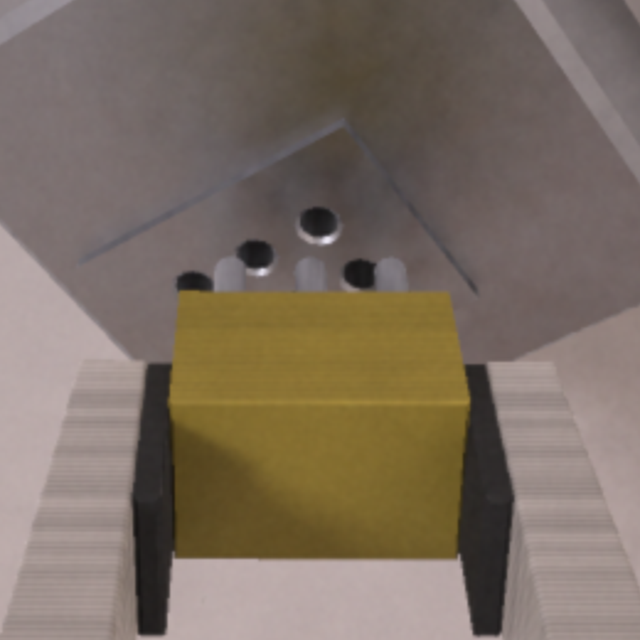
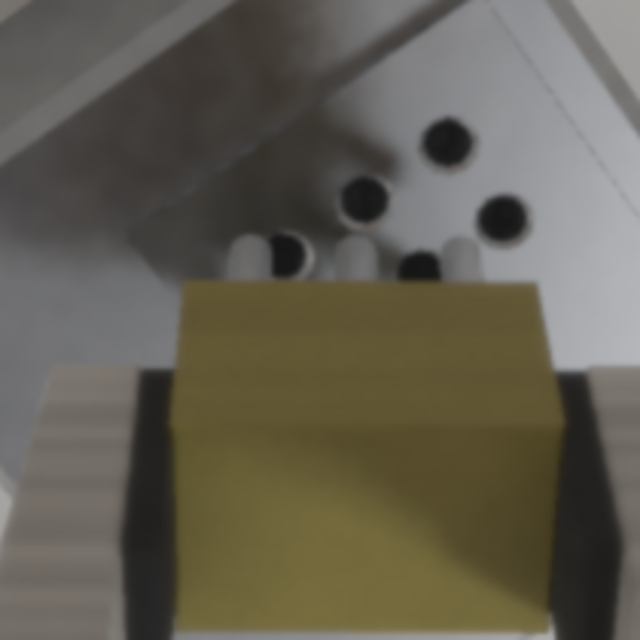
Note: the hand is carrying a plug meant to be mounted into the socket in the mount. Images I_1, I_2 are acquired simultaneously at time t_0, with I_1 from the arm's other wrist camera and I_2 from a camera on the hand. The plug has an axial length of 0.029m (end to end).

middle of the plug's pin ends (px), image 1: (309, 304)
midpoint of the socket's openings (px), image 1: (277, 283)
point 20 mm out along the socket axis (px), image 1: (262, 417)
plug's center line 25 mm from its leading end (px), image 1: (316, 456)
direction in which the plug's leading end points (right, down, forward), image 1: [-0.01, -0.46, 0.89]
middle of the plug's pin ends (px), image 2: (354, 297)
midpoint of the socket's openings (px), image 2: (393, 240)
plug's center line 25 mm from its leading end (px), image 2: (363, 498)
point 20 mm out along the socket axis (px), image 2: (427, 346)
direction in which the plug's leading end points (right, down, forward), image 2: [-0.01, -0.46, 0.89]
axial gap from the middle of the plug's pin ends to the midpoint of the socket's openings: 6 mm
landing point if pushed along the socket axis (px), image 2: (347, 268)
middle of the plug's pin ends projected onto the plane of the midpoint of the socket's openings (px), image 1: (312, 267)

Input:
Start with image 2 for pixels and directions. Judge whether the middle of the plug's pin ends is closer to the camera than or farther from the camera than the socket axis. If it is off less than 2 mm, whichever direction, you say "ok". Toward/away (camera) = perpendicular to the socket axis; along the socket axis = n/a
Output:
ok

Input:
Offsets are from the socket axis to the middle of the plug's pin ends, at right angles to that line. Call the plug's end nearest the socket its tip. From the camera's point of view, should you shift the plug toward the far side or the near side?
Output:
The near side

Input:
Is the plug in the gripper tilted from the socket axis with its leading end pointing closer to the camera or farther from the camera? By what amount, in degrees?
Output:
closer, 7.2°

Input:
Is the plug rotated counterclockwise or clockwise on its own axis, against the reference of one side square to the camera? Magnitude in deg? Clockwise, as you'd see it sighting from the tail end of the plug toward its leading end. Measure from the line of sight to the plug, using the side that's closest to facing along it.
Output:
clockwise, 3.2°

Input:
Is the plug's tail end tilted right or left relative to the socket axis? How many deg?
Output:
left, 6.3°

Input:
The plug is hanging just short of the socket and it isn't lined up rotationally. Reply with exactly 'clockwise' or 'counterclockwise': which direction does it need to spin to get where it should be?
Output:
counterclockwise

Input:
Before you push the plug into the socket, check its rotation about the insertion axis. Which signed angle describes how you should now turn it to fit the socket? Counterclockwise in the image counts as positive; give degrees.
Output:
+35.0°

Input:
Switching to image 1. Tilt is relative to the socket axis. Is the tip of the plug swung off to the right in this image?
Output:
No.
